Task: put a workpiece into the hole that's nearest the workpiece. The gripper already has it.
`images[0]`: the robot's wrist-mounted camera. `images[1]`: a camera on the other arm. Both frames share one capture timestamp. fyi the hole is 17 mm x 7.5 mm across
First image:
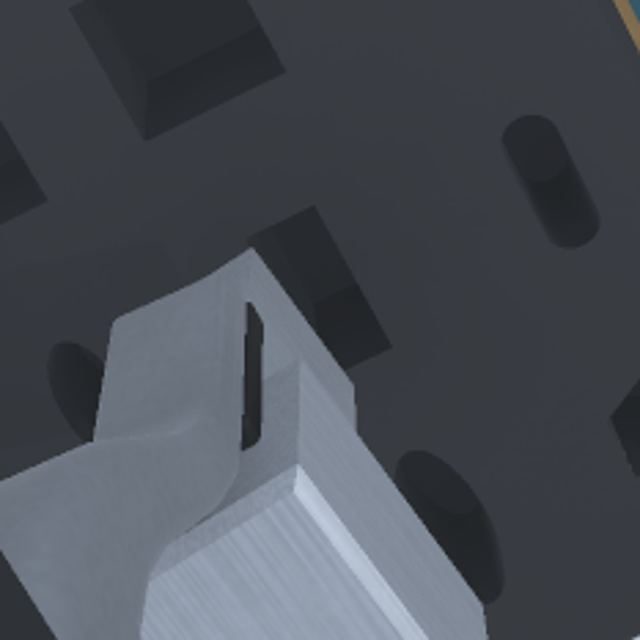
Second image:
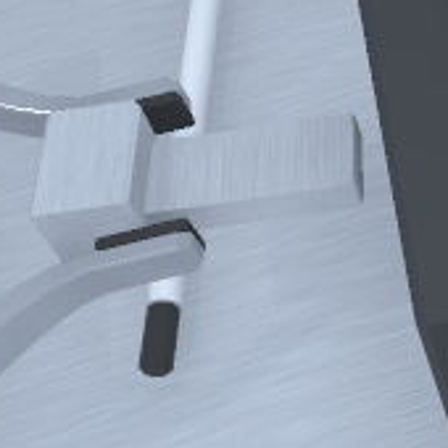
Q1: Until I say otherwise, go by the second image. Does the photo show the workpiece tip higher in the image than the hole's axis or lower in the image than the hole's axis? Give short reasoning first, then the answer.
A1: Tip at (359, 158), hole at (395, 147)
Gap along the axis ≈ 7.0 mm
Pushed straight in, it lands at (397, 150)
Its miss has a component of 4.0 px toward the bottom of the picture
Scale that way ≈ 5.54 px/mm
Offset = 4.0 / 5.54 = 0.7 mm
Answer: lower

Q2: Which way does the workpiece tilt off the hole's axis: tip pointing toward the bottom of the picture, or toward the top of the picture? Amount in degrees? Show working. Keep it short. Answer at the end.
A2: Tip at (359, 158)
50 mm back along its center line: (86, 197)
If it were straight, that would be at (82, 217)
The difference has a component of 18.4 px toward the top of the picture
At about 5.56 px/mm, that's 18.4 / 5.56 = 3.3 mm
Its tail end leans asin(3.3 / 50) = 4° that way, so its tip points toward the bottom of the picture
Answer: down, 4°

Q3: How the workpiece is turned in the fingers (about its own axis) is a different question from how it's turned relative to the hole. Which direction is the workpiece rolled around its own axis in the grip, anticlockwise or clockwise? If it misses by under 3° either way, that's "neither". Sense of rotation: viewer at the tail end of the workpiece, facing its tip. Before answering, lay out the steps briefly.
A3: Across its tip, its midline runs from (359, 126) to (360, 192)
Square in the fingers, that would run from (357, 123) to (361, 195)
So it's rolled about 8° anticlockwise
Answer: anticlockwise

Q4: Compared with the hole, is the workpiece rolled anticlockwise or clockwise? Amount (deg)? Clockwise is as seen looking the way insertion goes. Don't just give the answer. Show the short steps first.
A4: Across its tip, its midline runs from (359, 126) to (360, 192)
Matched to the hole, that would run from (357, 123) to (361, 195)
So it's rolled about 8° anticlockwise
Answer: anticlockwise, 8°

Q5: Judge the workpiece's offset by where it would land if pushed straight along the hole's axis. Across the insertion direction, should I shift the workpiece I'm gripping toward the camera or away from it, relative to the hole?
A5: I should shift it toward the camera.

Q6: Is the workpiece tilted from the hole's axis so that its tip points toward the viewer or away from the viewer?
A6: toward

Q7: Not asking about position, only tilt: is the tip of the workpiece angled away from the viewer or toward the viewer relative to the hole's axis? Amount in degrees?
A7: toward, 4°
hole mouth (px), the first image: (319, 293)
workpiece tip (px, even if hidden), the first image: (273, 334)
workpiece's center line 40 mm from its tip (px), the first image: (259, 574)
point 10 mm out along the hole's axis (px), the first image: (327, 345)
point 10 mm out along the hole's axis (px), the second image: (340, 158)
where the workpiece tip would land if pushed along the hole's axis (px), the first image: (269, 298)

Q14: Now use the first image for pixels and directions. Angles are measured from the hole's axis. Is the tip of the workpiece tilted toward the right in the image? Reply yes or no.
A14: yes

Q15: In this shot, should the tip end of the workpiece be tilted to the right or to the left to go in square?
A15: It should be tilted to the left.
